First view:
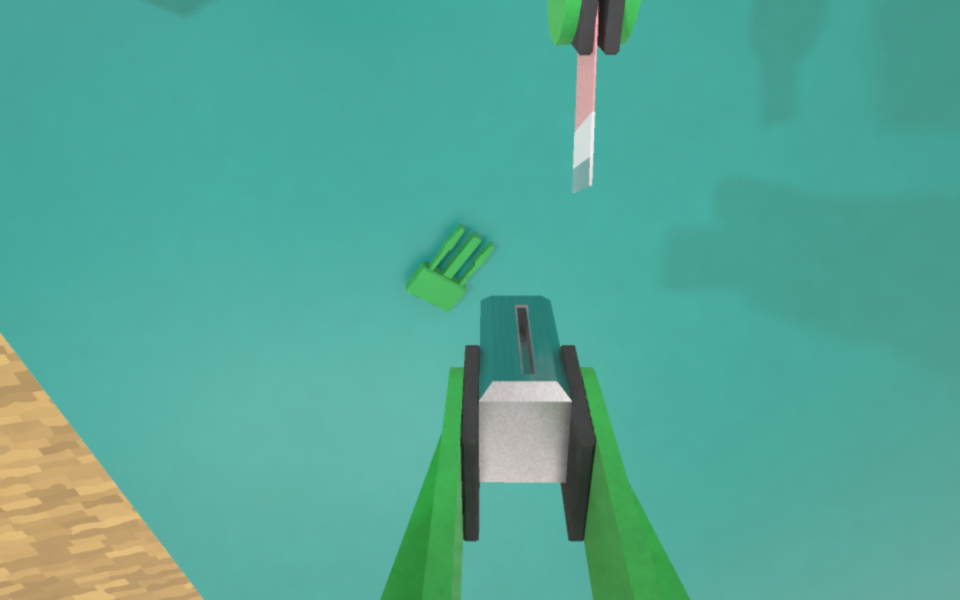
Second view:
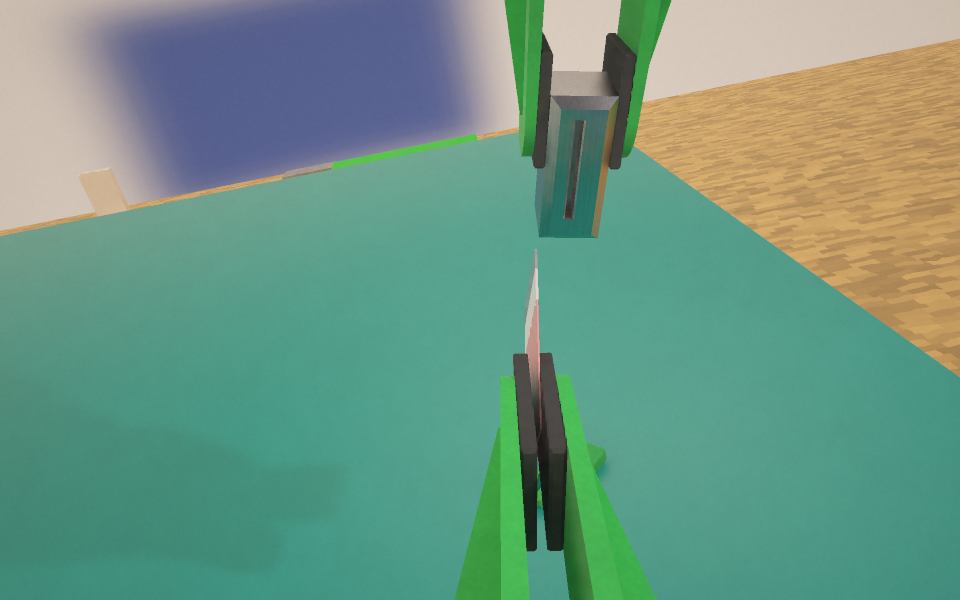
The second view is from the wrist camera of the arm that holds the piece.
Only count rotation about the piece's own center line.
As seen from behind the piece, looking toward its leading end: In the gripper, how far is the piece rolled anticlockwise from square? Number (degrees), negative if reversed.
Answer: -4
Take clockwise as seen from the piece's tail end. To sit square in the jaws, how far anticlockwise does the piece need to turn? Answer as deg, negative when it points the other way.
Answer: 4
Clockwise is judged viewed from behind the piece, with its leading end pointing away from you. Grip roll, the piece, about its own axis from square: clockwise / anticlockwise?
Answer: clockwise
